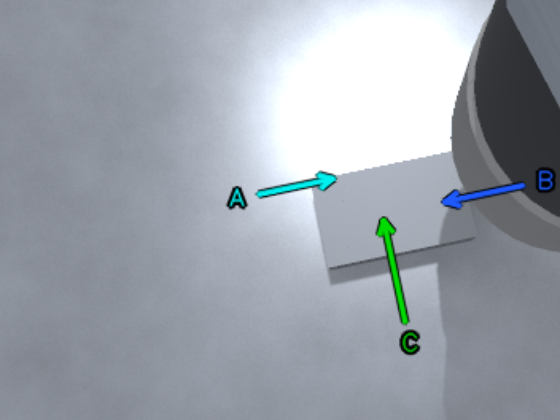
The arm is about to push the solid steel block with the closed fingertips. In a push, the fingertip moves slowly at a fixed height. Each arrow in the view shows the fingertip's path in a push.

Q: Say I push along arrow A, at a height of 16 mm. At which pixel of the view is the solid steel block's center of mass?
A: (393, 211)

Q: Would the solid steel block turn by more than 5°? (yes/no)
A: yes
